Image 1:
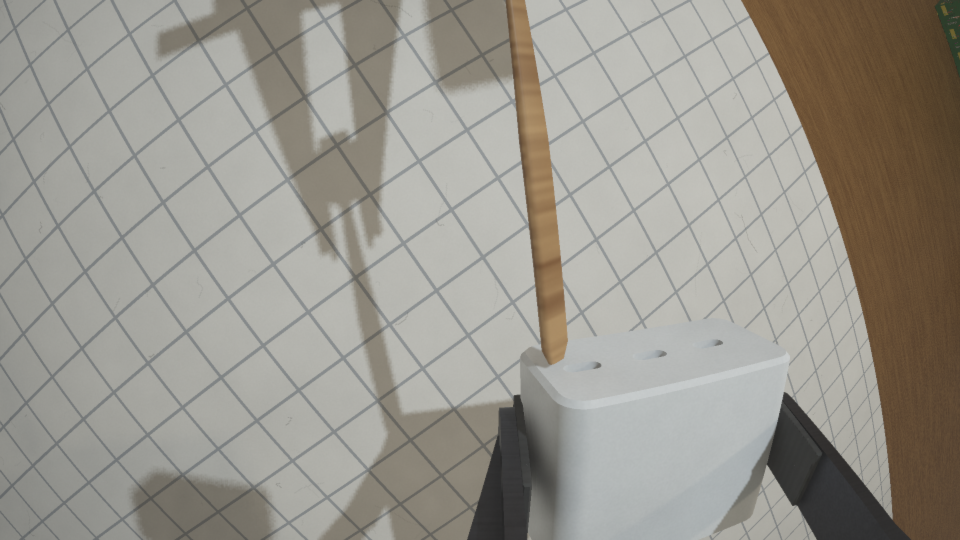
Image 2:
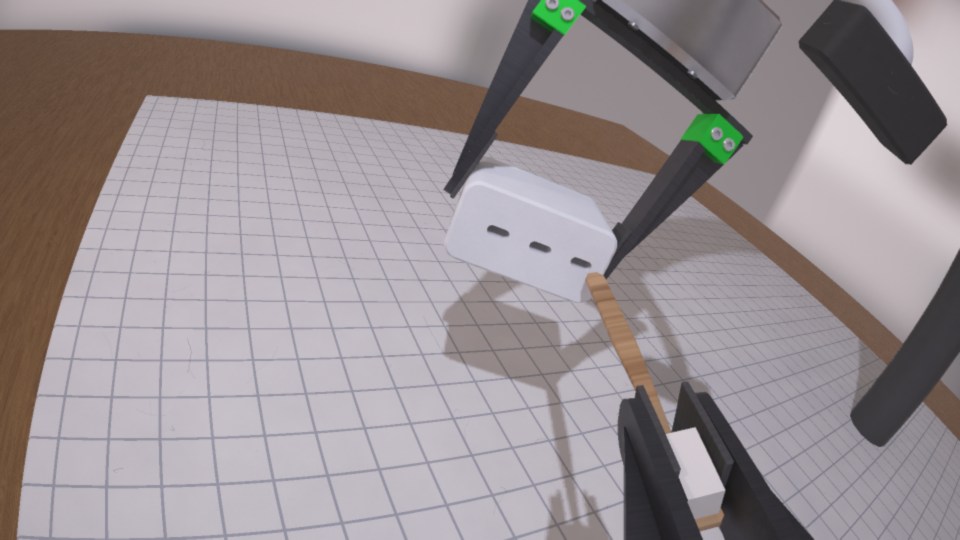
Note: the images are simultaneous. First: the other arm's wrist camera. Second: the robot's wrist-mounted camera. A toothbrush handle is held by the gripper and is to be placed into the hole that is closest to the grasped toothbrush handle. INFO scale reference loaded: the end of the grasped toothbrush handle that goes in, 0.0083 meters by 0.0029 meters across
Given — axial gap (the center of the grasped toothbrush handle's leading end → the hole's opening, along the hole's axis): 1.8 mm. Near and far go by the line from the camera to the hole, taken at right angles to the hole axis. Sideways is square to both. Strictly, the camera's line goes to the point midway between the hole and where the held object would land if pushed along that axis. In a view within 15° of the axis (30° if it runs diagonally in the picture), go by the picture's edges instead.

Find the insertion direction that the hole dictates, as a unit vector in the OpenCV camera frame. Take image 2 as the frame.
[0.05, -0.40, 0.91]
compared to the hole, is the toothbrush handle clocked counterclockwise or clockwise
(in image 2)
counterclockwise
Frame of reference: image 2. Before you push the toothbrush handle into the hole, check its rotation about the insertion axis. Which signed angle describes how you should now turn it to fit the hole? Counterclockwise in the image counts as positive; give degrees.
-30°
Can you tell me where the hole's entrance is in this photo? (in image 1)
[582, 366]
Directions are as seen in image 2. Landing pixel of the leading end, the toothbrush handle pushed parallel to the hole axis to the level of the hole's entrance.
[592, 272]
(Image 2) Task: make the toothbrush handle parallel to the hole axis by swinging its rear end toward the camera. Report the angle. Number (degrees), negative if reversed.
5
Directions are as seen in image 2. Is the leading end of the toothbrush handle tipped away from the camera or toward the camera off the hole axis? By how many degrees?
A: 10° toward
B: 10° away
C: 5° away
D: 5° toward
D
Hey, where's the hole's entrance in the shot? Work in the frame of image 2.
[581, 264]
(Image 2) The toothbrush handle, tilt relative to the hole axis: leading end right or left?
Left
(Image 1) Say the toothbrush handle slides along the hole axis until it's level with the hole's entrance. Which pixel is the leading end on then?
[556, 367]
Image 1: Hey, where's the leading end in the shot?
[556, 360]
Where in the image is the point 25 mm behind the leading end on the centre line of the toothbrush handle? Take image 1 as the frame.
[546, 258]
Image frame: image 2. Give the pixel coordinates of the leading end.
[592, 274]
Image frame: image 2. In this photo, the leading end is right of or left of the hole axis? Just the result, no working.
Right
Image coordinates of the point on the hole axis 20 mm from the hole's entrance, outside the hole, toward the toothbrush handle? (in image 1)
[584, 286]
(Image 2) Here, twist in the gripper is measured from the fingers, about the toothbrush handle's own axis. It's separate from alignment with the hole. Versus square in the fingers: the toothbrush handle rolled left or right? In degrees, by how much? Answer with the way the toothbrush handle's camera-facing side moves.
7° left
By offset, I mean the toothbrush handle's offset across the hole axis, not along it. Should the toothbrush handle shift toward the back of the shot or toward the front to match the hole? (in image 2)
Toward the front
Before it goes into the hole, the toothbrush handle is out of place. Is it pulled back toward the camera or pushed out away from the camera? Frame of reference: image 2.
Pushed out
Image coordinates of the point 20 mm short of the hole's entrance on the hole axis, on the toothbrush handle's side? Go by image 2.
[587, 284]
